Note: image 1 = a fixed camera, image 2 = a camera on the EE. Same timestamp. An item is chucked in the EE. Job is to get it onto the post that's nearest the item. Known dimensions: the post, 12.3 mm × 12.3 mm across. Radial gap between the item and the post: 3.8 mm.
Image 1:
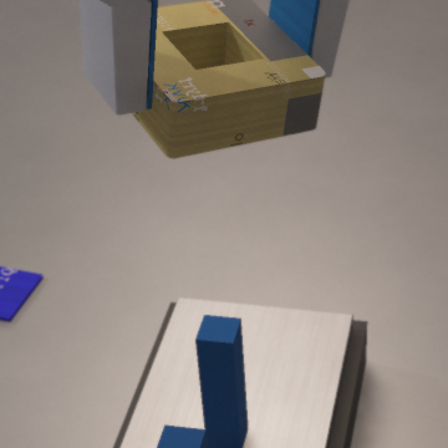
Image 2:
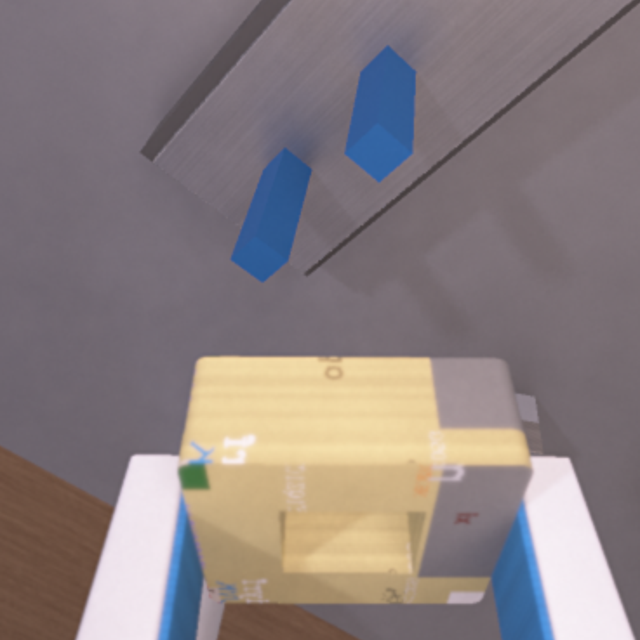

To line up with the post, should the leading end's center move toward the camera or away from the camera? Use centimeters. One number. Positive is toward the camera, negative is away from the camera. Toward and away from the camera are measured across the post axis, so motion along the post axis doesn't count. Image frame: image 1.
-0.4
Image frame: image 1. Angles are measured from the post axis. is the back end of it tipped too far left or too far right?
right
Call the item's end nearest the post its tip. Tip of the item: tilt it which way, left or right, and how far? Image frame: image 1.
9° to the right
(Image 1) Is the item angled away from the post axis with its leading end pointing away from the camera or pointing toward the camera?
away
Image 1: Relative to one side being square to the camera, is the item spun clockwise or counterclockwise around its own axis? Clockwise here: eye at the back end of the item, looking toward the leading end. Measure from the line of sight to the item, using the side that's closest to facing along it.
counterclockwise
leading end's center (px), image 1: (207, 100)
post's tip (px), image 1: (218, 328)
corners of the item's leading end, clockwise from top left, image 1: (97, 71), (240, 48), (319, 129), (168, 160)
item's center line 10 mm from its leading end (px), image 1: (210, 67)
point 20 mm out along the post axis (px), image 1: (214, 280)
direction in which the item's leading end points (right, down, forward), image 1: [-0.16, 0.74, 0.66]
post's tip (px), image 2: (378, 153)
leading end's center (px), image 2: (347, 441)
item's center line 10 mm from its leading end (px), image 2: (348, 500)
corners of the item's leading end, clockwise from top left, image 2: (193, 355), (510, 356), (464, 508), (222, 507)
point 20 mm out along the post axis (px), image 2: (373, 196)
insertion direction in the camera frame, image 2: [0.12, -0.60, 0.79]
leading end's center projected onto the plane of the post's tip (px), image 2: (378, 169)
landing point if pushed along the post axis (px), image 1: (226, 336)
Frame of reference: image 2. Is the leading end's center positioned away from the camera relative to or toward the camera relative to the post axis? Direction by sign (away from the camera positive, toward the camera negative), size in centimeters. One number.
0.5
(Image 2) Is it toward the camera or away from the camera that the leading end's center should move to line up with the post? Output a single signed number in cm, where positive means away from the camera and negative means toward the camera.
-0.5
